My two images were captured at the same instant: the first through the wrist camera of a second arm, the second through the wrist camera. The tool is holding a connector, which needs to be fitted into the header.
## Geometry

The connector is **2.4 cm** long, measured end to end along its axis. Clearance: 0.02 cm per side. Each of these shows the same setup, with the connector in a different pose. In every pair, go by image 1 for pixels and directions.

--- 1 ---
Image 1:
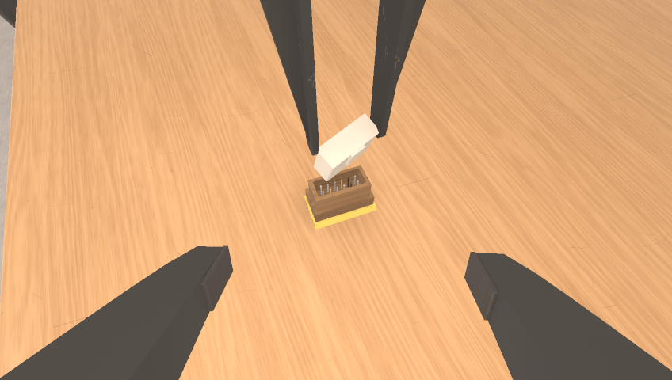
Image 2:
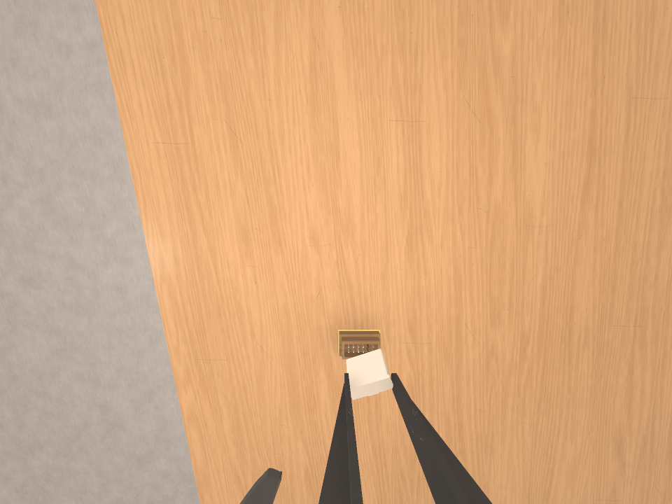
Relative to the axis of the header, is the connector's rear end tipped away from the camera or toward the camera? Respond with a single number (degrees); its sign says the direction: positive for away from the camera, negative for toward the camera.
-22.0
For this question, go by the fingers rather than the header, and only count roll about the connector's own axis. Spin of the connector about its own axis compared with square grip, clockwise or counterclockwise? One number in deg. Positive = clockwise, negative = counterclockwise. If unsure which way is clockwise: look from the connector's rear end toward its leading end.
-22.4
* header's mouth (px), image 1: [339, 182]
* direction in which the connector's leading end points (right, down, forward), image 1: [-0.17, 0.25, 0.95]
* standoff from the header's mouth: 17.3 mm

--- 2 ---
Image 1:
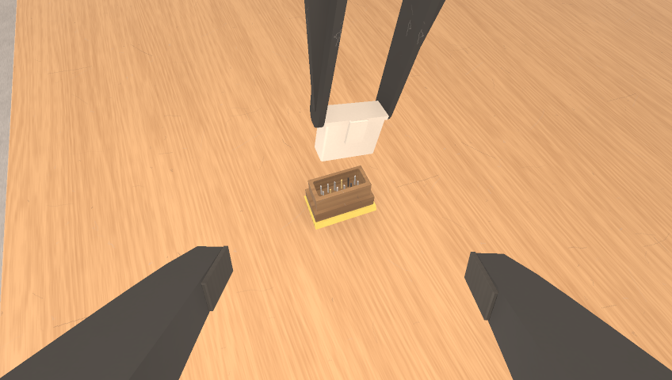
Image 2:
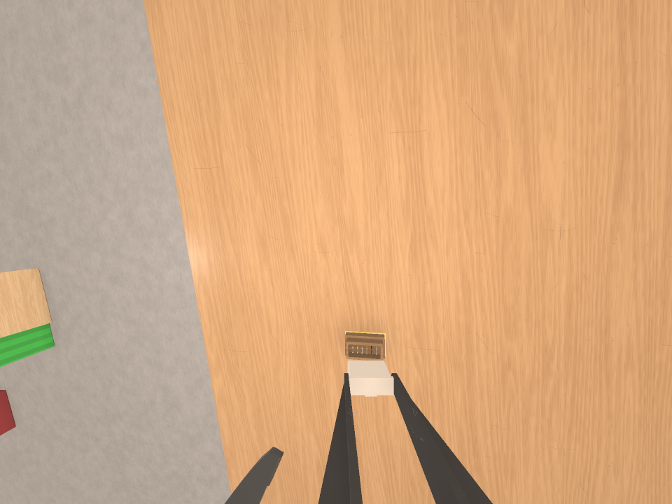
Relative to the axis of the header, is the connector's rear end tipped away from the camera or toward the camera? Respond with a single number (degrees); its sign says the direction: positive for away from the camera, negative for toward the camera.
+2.4
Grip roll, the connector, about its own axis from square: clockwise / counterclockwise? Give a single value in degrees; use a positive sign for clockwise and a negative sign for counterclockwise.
0.0
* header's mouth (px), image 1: [339, 182]
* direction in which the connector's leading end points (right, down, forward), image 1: [-0.16, 0.62, 0.77]
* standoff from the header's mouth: 25.6 mm

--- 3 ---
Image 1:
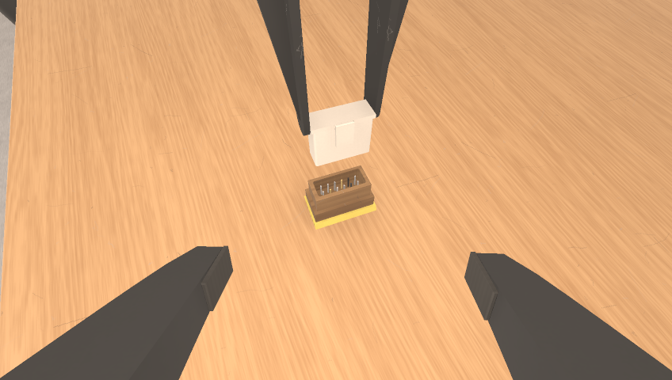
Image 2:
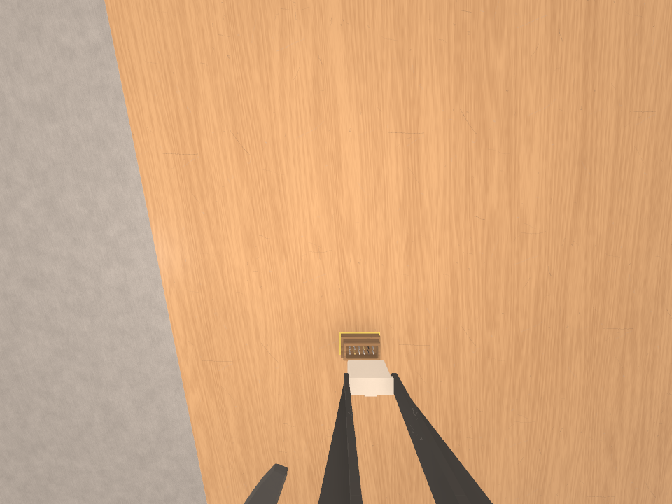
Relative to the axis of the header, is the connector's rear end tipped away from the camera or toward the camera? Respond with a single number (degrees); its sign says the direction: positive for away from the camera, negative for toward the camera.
0.0
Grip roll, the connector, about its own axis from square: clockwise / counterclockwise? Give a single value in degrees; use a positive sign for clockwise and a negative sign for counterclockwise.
0.0
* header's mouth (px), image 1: [339, 182]
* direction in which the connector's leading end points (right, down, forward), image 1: [0.01, 0.60, 0.80]
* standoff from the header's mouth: 24.5 mm

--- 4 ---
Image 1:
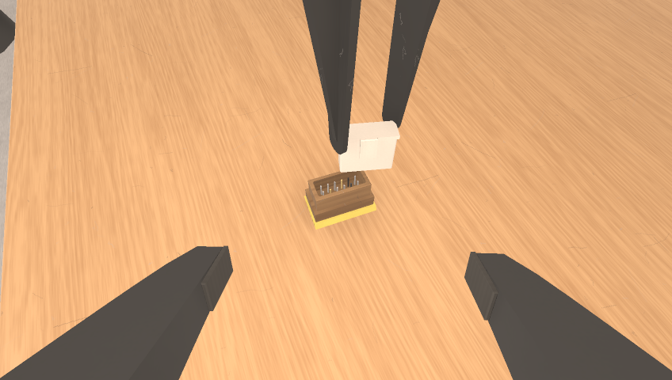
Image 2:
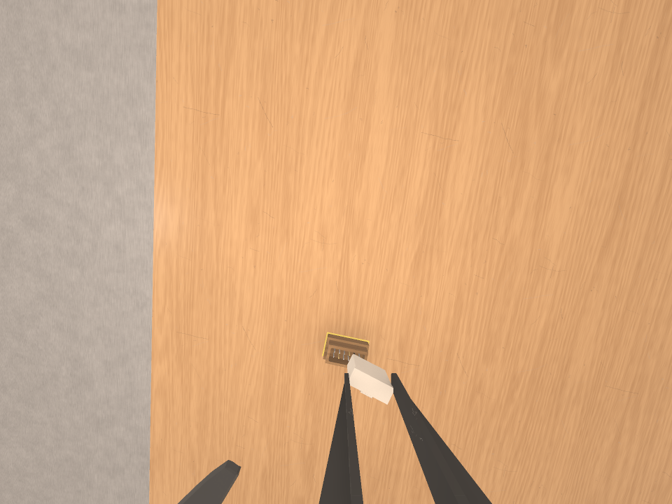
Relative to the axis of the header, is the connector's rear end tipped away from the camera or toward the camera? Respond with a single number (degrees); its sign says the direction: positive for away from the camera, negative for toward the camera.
+0.9
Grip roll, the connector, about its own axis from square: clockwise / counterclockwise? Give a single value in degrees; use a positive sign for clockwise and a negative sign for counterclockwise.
+26.8
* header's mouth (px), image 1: [339, 182]
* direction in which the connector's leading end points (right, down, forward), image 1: [0.02, 0.61, 0.79]
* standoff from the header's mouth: 10.1 mm

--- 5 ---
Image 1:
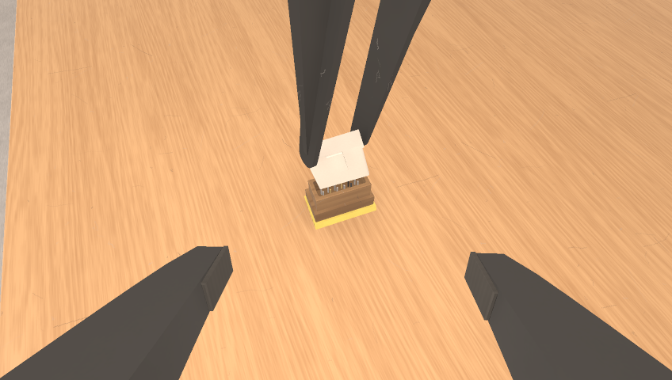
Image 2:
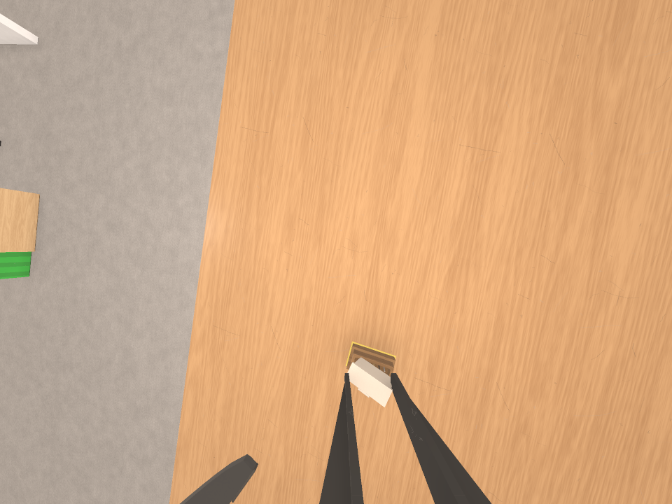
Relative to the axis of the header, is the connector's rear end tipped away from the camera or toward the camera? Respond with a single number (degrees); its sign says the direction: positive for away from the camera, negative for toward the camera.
+0.2
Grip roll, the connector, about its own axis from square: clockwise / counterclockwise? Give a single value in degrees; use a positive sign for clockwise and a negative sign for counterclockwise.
+29.0
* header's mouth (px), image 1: [339, 182]
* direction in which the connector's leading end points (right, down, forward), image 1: [0.25, 0.58, 0.77]
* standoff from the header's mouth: 5.2 mm
